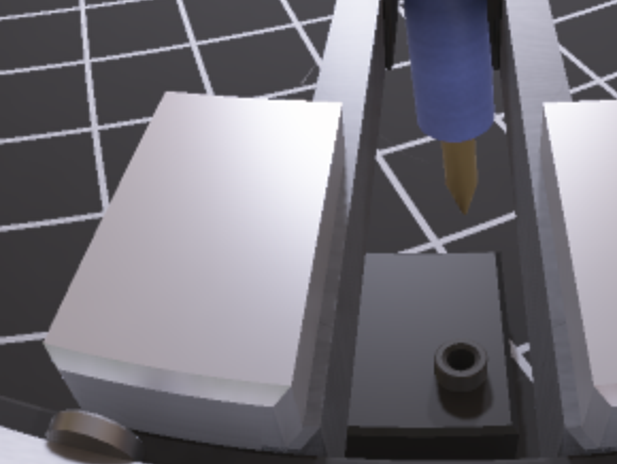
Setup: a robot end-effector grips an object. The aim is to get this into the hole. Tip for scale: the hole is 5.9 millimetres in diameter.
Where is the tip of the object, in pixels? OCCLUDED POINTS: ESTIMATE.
[464, 212]

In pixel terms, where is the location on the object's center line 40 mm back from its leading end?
[447, 23]

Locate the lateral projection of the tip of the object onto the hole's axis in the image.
[464, 219]

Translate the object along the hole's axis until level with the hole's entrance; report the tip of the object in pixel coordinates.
[461, 351]

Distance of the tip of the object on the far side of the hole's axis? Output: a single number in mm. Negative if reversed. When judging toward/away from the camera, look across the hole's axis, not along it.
1.6

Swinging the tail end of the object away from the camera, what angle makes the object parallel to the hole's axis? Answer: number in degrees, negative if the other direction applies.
1

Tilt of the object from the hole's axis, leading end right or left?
Right

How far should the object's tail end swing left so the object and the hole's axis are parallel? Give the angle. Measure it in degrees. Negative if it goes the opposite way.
-4

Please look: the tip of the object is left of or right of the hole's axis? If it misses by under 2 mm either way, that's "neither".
neither
